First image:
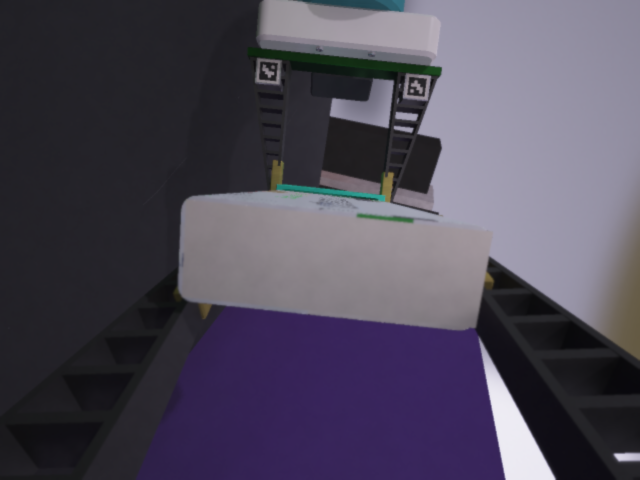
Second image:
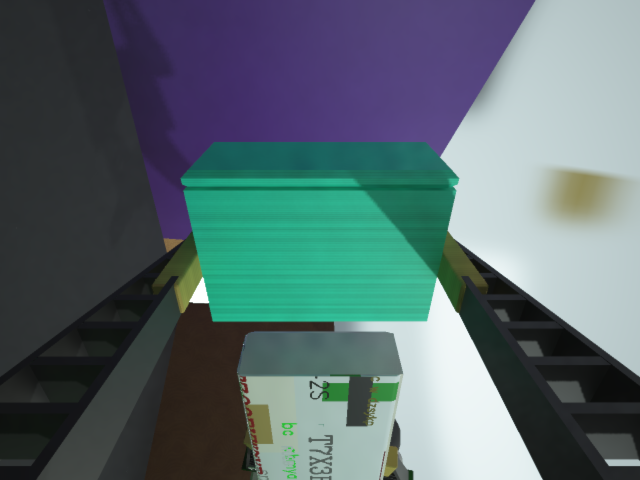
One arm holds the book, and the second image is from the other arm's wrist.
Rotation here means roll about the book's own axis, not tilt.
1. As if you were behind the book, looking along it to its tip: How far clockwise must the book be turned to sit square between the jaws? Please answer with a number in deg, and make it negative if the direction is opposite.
-9
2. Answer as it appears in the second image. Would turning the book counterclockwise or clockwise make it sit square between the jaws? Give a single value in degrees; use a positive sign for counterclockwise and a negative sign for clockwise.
-9
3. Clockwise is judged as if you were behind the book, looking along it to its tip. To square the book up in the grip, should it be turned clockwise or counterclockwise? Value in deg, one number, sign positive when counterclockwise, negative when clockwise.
9
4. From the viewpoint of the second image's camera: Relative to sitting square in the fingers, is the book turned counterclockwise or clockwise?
counterclockwise
